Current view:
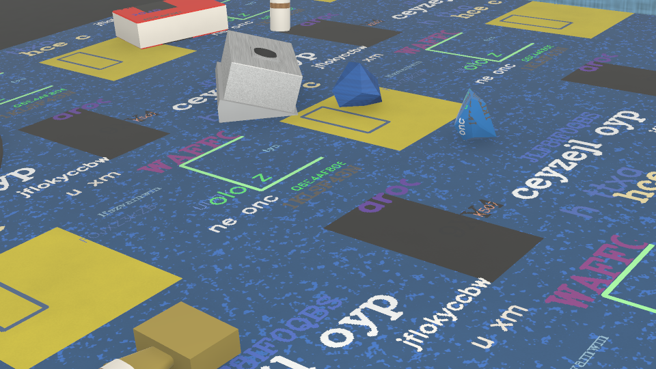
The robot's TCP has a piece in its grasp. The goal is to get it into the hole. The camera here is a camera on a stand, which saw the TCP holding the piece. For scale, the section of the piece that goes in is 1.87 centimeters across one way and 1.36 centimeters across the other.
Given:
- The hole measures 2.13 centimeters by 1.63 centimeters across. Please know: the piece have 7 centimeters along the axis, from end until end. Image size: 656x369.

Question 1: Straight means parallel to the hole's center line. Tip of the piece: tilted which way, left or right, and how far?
13° to the right
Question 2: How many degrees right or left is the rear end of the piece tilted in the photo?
13° left.
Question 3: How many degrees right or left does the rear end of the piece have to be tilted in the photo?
13° right.
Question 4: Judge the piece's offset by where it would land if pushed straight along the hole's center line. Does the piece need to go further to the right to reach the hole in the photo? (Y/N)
N
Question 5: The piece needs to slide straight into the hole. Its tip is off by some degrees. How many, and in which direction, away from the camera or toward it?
6 degrees, toward the camera.
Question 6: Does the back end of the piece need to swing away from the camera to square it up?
No
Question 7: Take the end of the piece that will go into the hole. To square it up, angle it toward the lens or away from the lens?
Away from the lens
